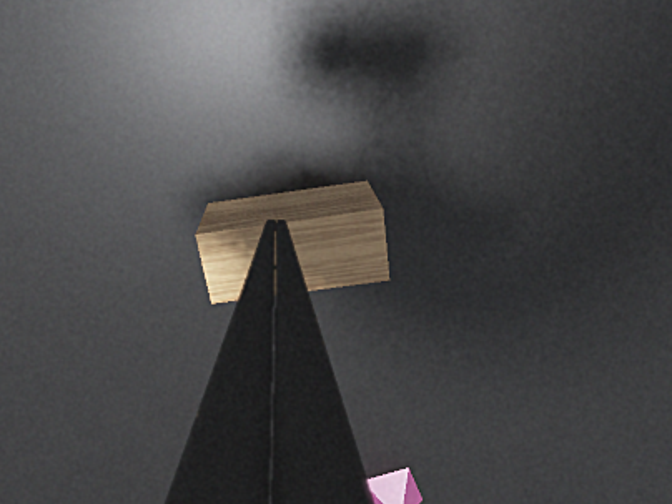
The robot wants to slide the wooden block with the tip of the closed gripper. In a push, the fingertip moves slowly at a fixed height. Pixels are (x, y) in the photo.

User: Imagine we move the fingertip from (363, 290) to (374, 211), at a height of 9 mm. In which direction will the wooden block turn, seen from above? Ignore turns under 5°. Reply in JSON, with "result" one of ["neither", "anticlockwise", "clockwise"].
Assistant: {"result": "anticlockwise"}

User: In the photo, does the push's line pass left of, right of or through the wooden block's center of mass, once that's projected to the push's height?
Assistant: Right of it

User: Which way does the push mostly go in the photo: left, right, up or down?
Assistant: up
